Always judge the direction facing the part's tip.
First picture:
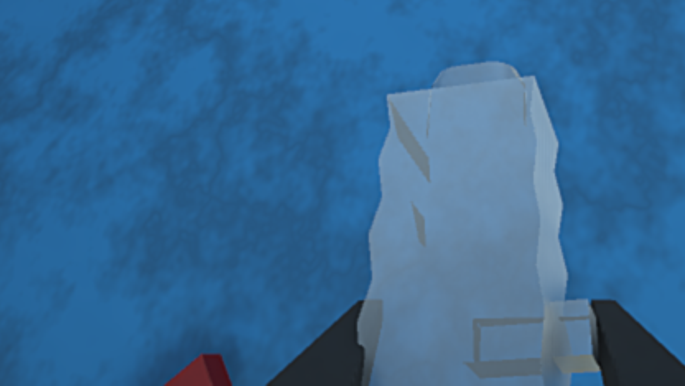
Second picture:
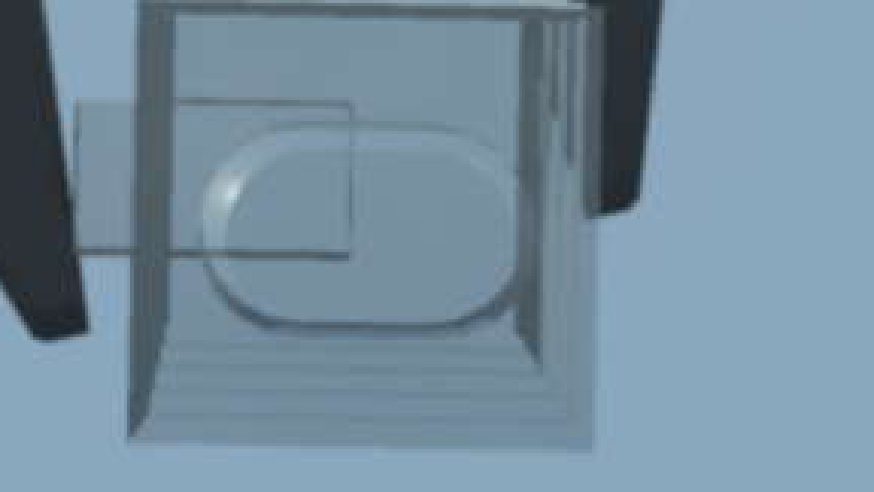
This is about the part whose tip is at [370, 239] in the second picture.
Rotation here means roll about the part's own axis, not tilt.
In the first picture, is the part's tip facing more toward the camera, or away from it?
away

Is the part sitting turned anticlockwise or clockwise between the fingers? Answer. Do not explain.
clockwise

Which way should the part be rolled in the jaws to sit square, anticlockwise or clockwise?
anticlockwise
